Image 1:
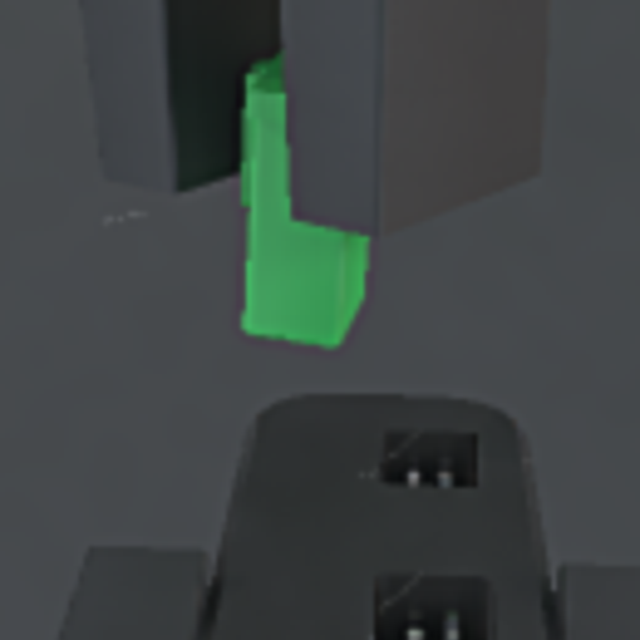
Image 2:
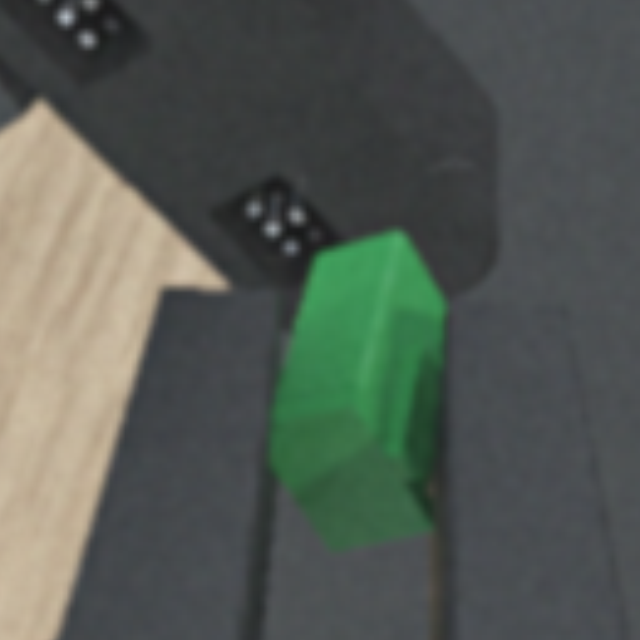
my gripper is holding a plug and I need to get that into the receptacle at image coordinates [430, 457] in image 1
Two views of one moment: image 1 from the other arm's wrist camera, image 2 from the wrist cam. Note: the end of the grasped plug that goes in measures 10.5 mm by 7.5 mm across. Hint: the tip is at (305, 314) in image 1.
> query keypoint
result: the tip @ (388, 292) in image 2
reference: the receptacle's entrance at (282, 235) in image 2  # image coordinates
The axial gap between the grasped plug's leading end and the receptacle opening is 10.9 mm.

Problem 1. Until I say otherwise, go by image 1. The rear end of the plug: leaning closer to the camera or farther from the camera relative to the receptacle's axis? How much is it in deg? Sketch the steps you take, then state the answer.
Tip at (305, 314)
10 mm back along its center line: (312, 194)
If it were straight, that would be at (307, 190)
The difference has a component of 3.6 px closer to the camera
At about 3.44 px/mm, that's 3.6 / 3.44 = 1.0 mm
Its rear end leans asin(1.0 / 10) = 6° that way, so its tip points farther from the camera
So: closer, 6°
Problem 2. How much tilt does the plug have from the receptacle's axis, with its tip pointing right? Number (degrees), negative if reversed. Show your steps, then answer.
Tip at (305, 314)
10 mm back along its center line: (312, 194)
If it were straight, that would be at (307, 190)
The difference has a component of 6.2 px right
At about 13.2 px/mm, that's 6.2 / 13.2 = 0.5 mm
Its rear end leans asin(0.5 / 10) = 3° that way, so its tip points left
So: -3
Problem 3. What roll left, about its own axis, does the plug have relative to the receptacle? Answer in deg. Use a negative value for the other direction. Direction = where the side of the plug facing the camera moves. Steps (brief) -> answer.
Across its tip, its midline runs from (258, 308) to (352, 321)
Matched to the receptacle, that would run from (257, 311) to (353, 318)
So it's rolled about 9° left
So: 9
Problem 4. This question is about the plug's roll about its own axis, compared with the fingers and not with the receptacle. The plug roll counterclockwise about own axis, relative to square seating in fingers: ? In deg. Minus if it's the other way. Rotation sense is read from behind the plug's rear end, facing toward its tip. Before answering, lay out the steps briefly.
Across its tip, its midline runs from (258, 308) to (352, 321)
Square in the fingers, that would run from (269, 299) to (341, 330)
So it's rolled about 29° counterclockwise
So: 29
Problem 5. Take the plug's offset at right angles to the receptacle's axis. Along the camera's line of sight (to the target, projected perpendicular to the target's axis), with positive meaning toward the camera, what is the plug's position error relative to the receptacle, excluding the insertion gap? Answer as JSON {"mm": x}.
{"mm": -2.0}
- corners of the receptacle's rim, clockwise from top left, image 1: (381, 429), (478, 432), (483, 488), (379, 484)
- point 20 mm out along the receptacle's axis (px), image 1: (441, 212)
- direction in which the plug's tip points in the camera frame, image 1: [-0.07, 0.90, 0.44]
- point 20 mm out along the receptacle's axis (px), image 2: (253, 417)
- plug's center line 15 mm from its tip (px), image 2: (353, 433)
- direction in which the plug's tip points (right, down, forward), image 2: [0.18, -0.56, 0.81]
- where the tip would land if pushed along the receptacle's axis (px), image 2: (396, 197)
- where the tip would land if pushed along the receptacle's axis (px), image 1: (302, 443)
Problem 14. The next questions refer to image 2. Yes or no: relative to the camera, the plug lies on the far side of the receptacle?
No
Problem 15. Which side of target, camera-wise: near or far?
Near.
